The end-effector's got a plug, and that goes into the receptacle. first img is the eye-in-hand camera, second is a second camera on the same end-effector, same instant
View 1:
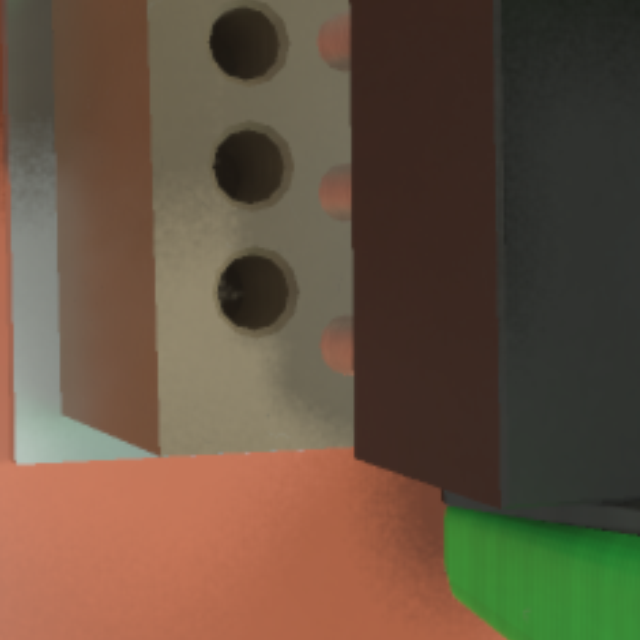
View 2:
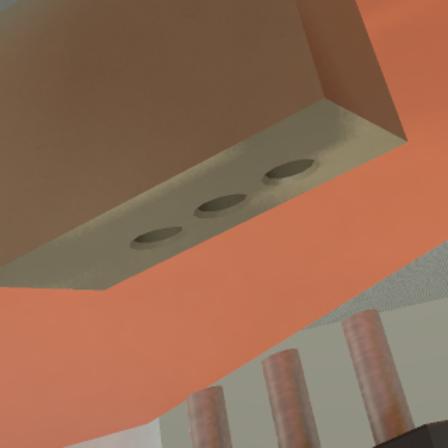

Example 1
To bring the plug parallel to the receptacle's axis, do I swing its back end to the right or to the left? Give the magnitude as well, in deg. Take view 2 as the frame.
1 deg left
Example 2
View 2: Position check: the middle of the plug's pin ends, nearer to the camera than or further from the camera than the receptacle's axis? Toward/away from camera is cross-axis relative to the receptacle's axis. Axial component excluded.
nearer
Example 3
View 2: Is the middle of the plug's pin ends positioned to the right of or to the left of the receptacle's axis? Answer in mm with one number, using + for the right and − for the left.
+3.6
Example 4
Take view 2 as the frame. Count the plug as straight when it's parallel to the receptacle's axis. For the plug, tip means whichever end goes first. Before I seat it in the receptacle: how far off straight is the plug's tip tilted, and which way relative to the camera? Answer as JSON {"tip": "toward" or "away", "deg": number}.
{"tip": "away", "deg": 4}
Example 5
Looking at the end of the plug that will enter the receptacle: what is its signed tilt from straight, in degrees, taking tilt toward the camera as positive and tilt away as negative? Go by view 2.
-4°
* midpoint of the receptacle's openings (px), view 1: (251, 166)
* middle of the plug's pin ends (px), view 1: (345, 192)
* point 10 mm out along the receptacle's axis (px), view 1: (292, 155)
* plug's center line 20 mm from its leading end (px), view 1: (493, 182)
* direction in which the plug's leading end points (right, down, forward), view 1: [-0.25, 0.04, 0.97]
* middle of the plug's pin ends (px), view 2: (279, 355)
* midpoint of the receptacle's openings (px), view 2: (223, 206)
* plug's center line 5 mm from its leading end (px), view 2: (289, 401)
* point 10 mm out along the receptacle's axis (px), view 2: (236, 278)
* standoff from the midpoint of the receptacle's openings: 20.7 mm
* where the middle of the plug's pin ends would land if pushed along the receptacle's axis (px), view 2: (246, 195)
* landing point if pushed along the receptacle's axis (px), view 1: (252, 209)
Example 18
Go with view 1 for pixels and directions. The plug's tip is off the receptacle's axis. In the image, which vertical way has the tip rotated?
Up
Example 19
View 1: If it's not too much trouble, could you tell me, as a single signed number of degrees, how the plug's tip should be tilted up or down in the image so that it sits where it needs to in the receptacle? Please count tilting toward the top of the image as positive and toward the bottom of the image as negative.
-3°
